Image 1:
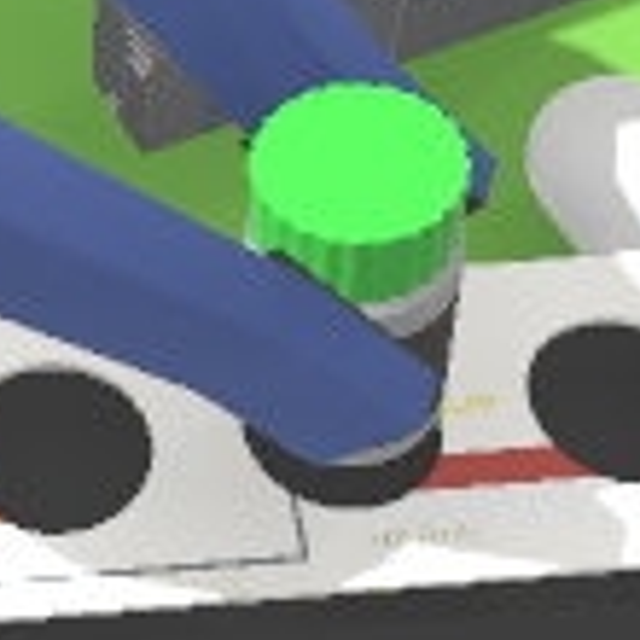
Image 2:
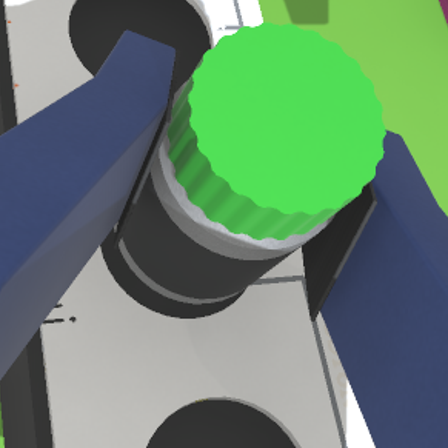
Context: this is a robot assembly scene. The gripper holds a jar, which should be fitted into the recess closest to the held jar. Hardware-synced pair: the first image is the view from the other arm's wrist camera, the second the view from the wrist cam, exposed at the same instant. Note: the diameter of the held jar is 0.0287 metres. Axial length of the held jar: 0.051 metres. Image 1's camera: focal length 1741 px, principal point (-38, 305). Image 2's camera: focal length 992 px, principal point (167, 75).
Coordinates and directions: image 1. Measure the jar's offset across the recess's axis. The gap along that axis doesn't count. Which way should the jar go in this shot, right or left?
It should go right.
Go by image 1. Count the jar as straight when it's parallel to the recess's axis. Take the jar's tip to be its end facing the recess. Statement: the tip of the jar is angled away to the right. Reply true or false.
true
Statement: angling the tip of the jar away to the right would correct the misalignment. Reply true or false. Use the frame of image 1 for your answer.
false
